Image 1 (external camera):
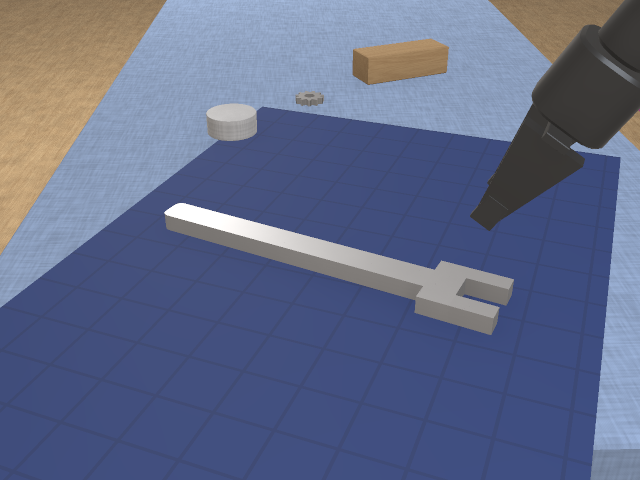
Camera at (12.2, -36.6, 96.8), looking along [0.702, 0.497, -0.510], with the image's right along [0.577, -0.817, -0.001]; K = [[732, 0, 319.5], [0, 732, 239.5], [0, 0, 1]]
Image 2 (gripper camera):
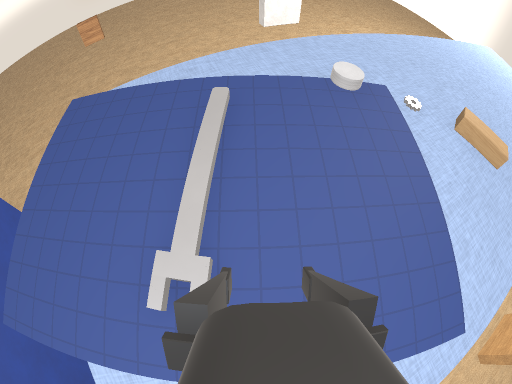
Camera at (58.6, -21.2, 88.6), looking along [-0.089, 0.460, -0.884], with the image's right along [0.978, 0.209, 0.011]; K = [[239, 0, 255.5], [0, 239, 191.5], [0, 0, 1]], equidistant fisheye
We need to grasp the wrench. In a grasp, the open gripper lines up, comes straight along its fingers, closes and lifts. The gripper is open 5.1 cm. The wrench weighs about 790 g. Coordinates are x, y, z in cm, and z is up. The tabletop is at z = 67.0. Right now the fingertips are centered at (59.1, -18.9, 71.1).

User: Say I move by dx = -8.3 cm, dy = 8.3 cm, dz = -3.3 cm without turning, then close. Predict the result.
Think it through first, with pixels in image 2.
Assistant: Open fingertips: (177, 183) and (225, 183)
Their height above the table: 0.8 cm
Way in: clear.
The fingers overlap it by 1.1 cm from their tips.
Width at the pads: 2.4 cm
Once gripped, the pads press on it head-on.
Weight: about 790 g
Center of mass: (197, 185)
The pads can hold that.
Answer: It's held firmly, and lifts cleanly.
